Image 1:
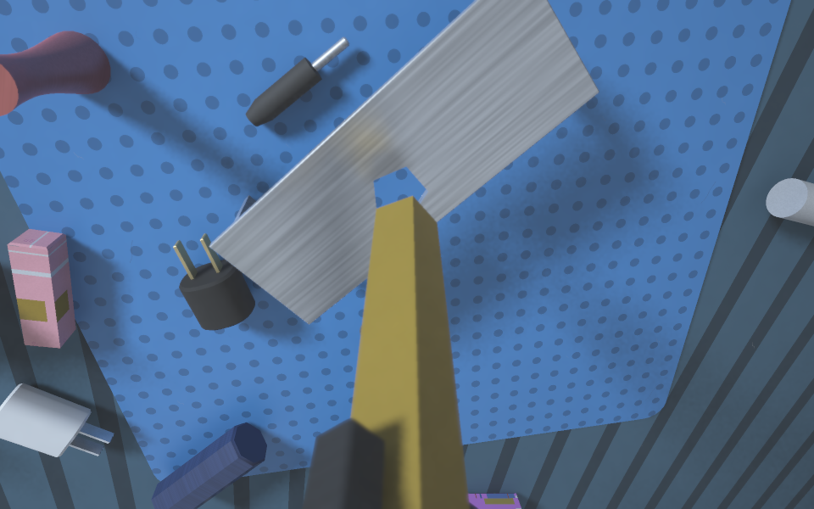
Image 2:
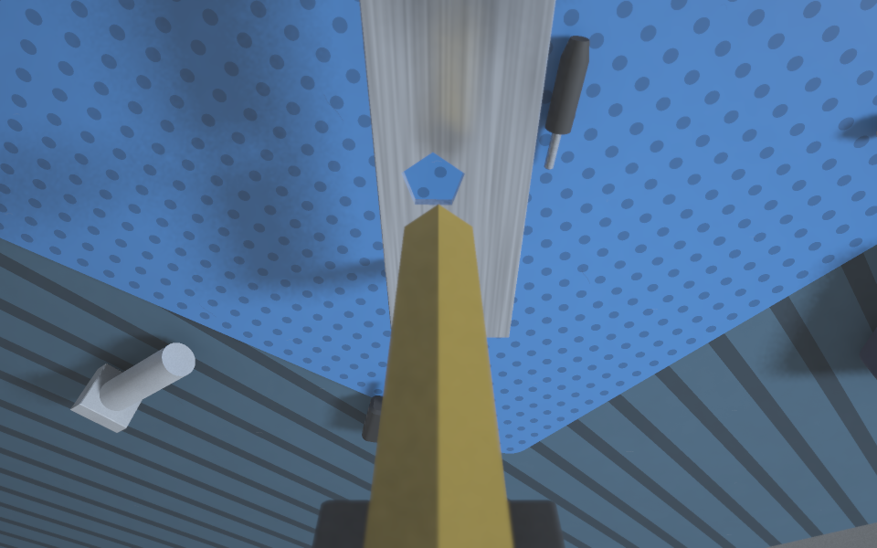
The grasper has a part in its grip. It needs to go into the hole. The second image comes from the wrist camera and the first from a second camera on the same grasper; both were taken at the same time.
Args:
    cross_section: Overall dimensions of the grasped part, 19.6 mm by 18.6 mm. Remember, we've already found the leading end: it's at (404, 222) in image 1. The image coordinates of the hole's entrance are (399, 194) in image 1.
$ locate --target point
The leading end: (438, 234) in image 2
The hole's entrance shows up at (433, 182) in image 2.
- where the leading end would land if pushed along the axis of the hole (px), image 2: (440, 182)
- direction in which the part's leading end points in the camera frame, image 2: [0.00, -0.54, 0.84]
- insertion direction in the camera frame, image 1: [-0.12, -0.48, 0.87]
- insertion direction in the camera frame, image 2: [0.02, -0.66, 0.75]
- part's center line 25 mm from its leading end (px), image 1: (404, 267)
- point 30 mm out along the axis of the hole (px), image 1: (409, 229)
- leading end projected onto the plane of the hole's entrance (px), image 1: (395, 189)

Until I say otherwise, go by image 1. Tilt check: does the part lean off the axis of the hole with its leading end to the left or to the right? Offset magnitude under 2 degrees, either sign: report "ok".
right

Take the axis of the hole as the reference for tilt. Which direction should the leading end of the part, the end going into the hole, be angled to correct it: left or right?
left

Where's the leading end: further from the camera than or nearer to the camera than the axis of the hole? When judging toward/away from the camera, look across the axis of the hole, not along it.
nearer

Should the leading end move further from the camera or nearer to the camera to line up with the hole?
further

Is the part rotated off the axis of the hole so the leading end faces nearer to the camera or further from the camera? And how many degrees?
2 degrees nearer

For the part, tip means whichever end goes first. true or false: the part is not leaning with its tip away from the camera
true
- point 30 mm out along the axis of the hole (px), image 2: (429, 235)

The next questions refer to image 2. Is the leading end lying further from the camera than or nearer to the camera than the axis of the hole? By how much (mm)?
0.0 mm
